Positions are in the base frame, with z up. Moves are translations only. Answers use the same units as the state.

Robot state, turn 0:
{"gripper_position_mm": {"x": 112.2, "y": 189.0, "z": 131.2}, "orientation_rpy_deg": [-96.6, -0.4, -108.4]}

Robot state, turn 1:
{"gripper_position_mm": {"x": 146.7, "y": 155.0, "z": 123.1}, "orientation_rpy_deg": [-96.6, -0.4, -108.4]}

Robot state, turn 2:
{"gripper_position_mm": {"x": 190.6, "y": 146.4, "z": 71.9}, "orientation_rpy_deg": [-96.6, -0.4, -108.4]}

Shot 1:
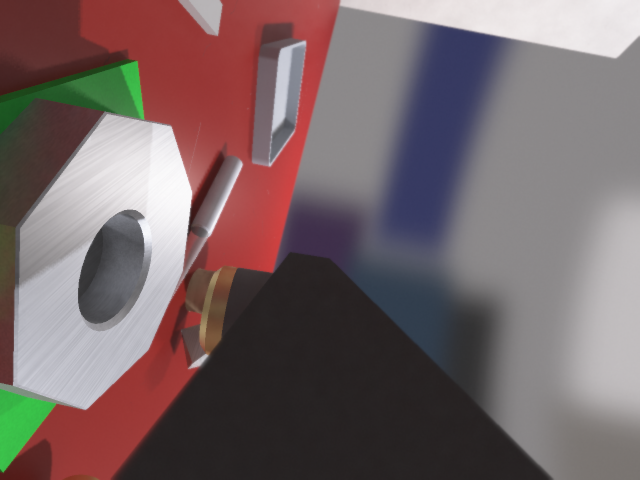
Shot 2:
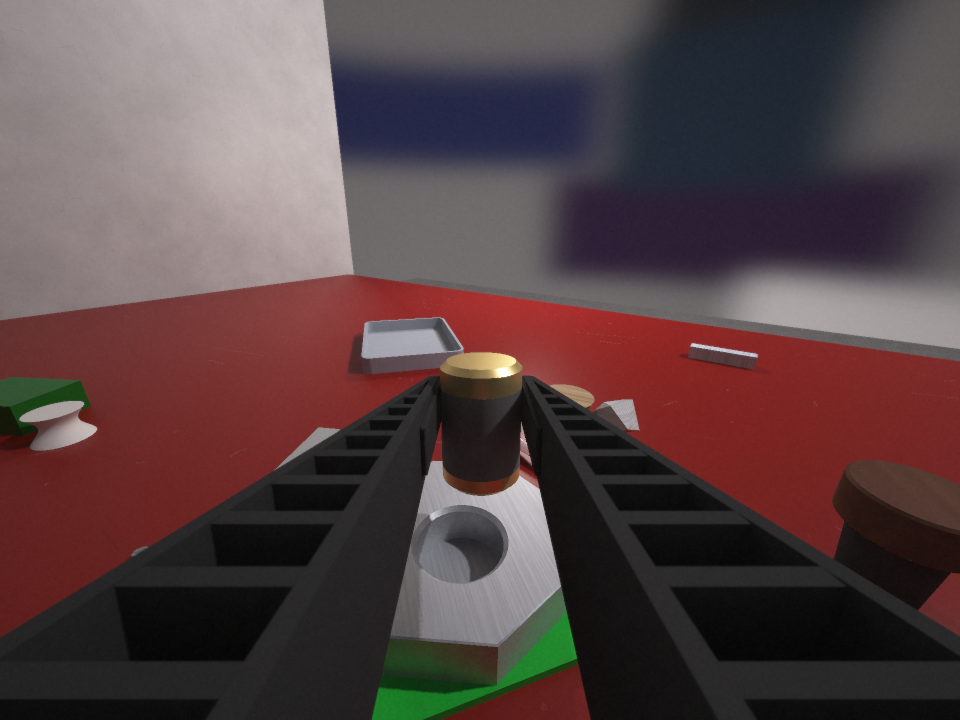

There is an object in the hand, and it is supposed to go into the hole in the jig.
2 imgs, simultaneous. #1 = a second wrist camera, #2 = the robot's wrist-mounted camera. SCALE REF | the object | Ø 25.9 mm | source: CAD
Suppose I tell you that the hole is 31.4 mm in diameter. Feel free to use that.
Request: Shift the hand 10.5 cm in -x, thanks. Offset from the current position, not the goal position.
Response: {"x": -105.0, "y": 0.0, "z": 0.0}

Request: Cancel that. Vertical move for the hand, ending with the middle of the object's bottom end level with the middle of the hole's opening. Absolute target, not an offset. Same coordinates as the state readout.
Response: {"x": 190.6, "y": 146.4, "z": 45.8}

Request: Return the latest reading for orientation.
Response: [-96.6, -0.4, -108.4]
